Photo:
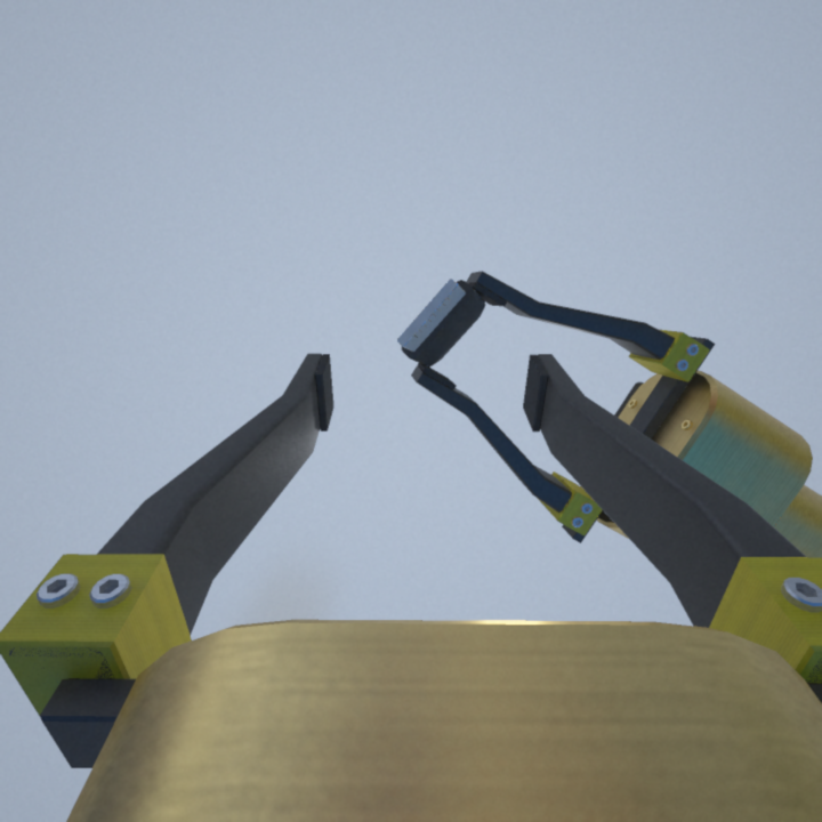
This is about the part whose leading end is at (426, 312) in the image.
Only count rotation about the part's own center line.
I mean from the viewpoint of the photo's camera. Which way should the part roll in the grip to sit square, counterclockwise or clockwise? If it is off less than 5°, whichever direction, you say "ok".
counterclockwise
